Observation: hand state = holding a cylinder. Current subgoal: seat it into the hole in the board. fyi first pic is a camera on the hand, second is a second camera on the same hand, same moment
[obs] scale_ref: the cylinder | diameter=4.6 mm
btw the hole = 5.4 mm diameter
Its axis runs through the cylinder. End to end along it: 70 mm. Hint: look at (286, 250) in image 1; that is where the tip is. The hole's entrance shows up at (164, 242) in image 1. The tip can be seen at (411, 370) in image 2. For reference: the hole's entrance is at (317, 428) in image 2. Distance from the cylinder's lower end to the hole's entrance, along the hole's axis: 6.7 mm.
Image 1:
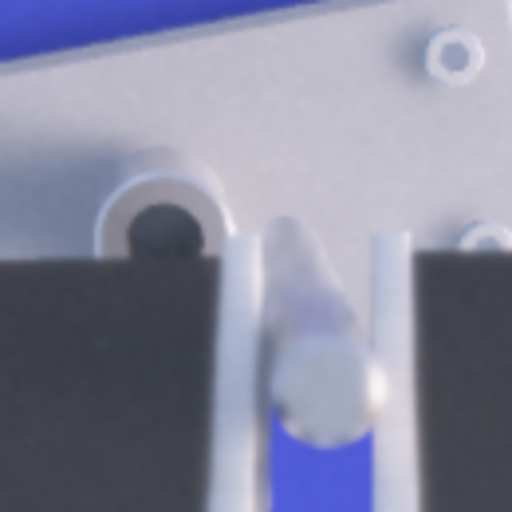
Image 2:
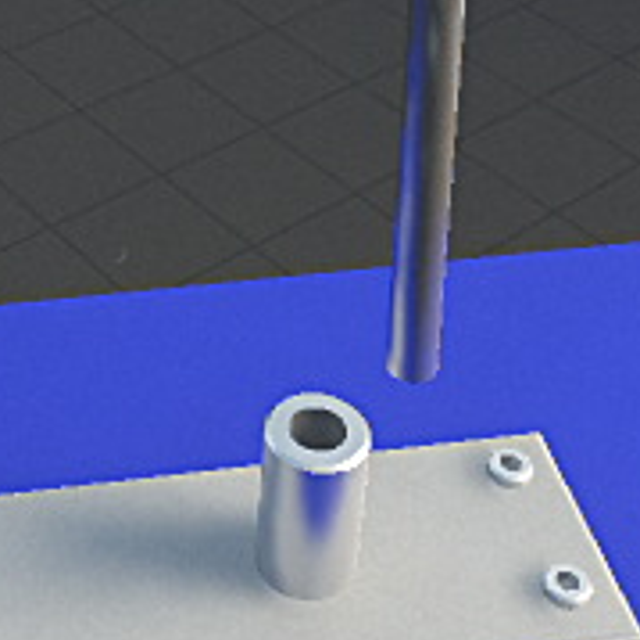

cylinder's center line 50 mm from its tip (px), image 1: (311, 336)
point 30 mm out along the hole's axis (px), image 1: (170, 317)
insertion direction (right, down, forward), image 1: [-0.06, -0.22, 0.97]
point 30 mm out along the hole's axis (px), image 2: (343, 155)
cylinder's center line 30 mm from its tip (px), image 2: (431, 74)
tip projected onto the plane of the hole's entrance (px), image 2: (403, 428)
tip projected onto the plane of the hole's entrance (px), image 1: (280, 236)
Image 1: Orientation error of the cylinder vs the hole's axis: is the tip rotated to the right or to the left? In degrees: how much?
right, 2°
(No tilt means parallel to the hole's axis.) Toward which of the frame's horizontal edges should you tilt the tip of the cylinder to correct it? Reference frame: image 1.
Toward the top edge
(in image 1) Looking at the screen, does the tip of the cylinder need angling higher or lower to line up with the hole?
Higher
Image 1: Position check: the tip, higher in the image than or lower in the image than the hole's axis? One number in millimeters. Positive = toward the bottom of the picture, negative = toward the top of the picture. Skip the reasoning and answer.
-0.4
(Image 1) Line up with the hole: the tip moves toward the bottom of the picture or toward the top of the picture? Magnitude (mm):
down, 0.4 mm
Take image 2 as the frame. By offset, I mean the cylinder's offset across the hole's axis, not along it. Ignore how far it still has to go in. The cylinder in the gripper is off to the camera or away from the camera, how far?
Away from the camera, 1.8 mm.
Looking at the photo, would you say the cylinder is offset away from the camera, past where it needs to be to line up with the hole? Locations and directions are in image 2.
Yes
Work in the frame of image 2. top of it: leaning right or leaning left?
left
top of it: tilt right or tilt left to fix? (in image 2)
right
